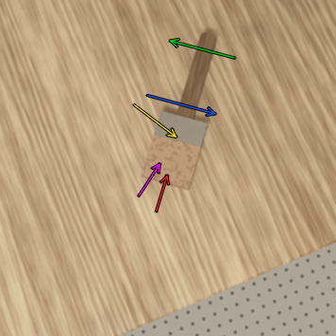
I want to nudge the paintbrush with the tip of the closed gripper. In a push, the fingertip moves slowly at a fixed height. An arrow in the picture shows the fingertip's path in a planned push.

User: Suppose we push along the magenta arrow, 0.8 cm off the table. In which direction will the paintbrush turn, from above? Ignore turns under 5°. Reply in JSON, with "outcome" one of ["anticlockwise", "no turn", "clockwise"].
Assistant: {"outcome": "no turn"}
